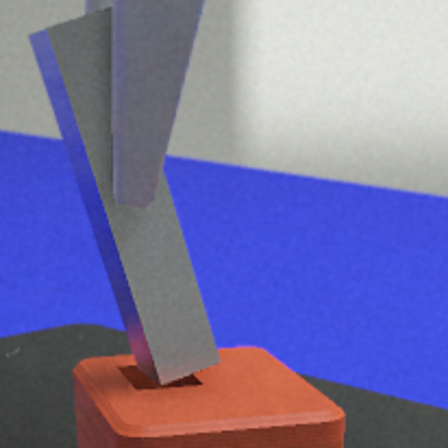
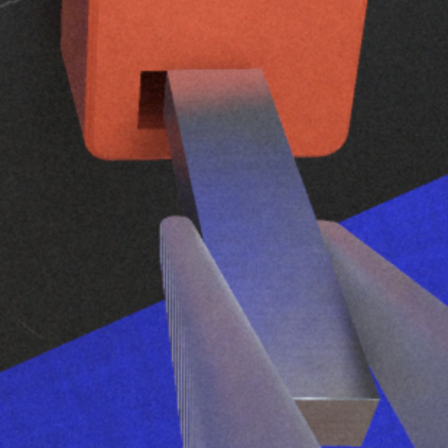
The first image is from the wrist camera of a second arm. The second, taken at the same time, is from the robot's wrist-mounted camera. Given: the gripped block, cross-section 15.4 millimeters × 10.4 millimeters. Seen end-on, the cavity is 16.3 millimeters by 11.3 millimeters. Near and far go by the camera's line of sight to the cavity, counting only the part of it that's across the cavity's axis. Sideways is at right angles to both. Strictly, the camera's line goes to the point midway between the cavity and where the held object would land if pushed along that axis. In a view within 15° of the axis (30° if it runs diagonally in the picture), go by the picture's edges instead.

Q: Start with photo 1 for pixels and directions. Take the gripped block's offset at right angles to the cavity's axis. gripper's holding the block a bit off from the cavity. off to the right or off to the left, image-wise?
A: to the right
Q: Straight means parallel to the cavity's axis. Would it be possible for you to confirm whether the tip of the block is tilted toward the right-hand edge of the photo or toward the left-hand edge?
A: It is tilted toward the right-hand edge.
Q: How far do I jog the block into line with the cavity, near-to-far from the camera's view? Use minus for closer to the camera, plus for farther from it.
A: +2.8 mm
